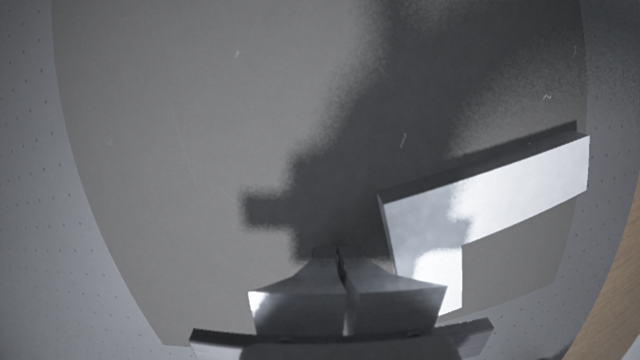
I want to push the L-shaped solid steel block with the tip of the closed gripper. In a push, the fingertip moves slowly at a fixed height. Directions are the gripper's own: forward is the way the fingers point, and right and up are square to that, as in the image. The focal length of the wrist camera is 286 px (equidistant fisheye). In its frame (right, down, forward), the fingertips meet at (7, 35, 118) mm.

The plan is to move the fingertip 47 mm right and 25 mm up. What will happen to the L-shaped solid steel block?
It slides, and turns clockwise by about 15° (seen from above).
